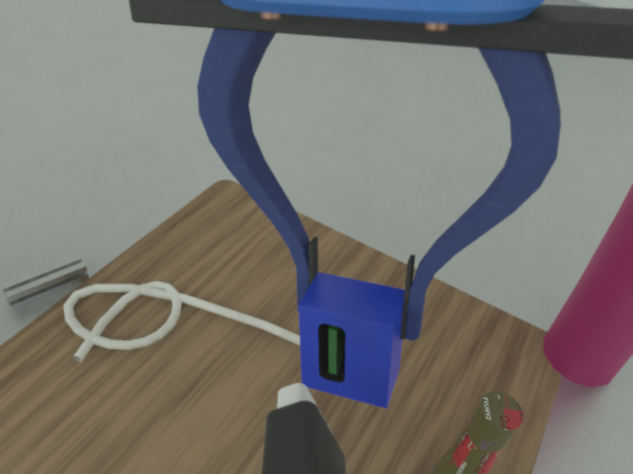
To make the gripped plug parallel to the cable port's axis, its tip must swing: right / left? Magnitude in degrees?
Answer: right, 18°
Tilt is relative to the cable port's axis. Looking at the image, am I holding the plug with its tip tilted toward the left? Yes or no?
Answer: Yes
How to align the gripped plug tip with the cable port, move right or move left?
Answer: left
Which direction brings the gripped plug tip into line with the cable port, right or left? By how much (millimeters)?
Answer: left, 1 mm
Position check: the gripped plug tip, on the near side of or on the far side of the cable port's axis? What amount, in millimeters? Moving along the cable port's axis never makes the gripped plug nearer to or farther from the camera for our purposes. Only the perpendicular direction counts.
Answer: far side, 2 mm
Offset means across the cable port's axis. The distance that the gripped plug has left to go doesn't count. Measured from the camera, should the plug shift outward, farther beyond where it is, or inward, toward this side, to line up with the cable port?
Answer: Inward
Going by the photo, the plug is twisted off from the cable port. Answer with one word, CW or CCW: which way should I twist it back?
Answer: CW
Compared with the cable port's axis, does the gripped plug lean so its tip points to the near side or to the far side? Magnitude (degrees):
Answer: far side, 13°
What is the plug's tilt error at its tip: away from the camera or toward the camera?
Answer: The tip is off by 13° away from the camera.
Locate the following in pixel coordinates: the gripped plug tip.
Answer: (306, 415)
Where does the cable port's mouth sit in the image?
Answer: (331, 354)
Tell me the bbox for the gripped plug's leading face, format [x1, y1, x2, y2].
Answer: [275, 380, 336, 447]
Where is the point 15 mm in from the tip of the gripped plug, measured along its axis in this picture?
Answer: (306, 460)
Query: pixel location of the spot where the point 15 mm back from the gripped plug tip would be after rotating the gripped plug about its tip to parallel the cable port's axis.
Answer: (284, 462)
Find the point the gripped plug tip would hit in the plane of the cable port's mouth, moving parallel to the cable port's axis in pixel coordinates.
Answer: (332, 359)
